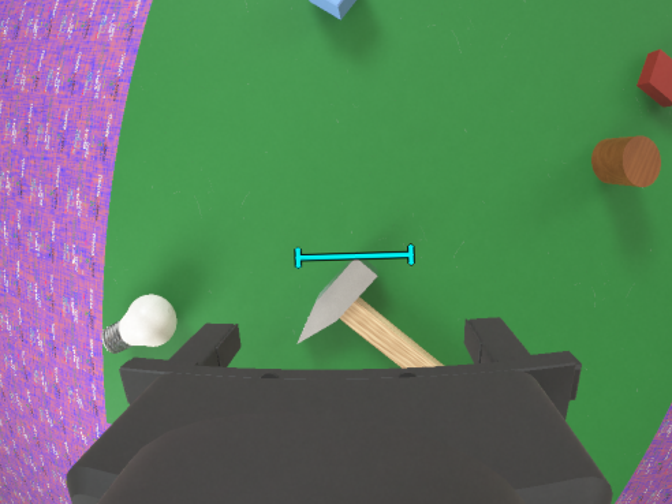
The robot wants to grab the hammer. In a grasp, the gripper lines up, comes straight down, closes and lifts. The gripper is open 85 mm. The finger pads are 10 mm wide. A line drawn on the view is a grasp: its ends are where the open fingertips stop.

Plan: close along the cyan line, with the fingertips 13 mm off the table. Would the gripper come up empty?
Yes
